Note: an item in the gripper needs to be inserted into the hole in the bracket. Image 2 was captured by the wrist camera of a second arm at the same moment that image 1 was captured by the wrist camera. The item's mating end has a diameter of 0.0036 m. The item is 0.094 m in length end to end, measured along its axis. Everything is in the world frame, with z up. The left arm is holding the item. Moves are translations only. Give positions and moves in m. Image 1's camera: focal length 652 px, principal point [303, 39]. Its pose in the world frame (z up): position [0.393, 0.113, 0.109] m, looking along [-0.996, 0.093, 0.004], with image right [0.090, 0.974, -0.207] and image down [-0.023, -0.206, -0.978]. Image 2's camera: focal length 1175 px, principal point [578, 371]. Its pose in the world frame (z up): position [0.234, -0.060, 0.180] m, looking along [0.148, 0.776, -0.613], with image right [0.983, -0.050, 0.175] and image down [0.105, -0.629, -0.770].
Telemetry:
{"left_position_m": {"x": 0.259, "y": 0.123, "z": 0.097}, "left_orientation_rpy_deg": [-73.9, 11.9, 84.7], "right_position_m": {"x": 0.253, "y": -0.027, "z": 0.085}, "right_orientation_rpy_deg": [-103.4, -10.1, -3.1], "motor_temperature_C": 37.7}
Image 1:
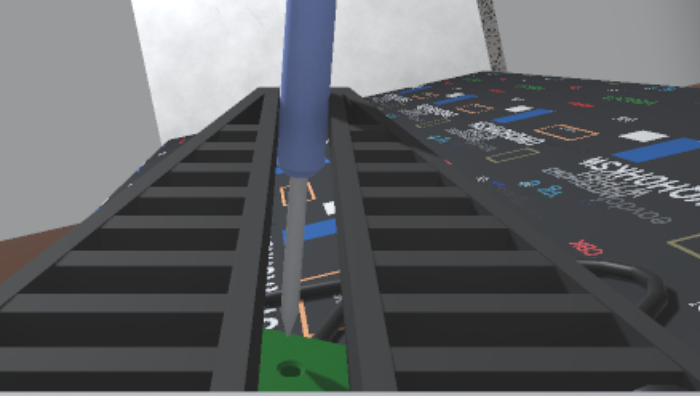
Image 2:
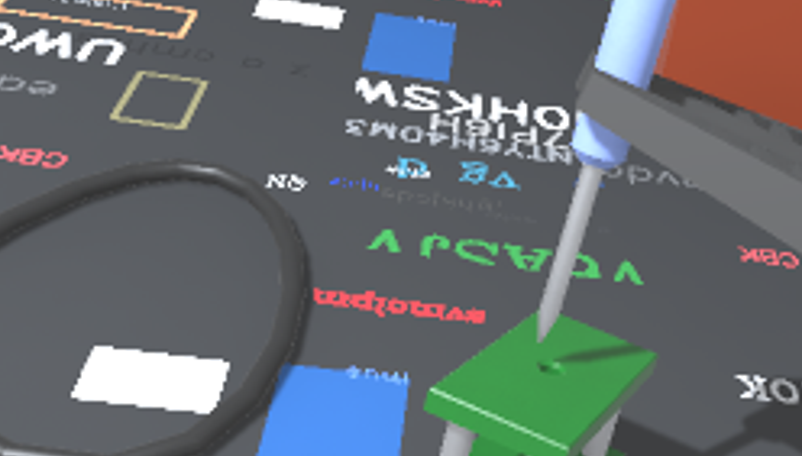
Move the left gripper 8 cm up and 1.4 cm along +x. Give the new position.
{"x": 0.273, "y": 0.123, "z": 0.177}
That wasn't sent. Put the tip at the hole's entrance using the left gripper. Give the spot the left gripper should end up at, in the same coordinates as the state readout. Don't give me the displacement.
{"x": 0.262, "y": 0.122, "z": 0.092}
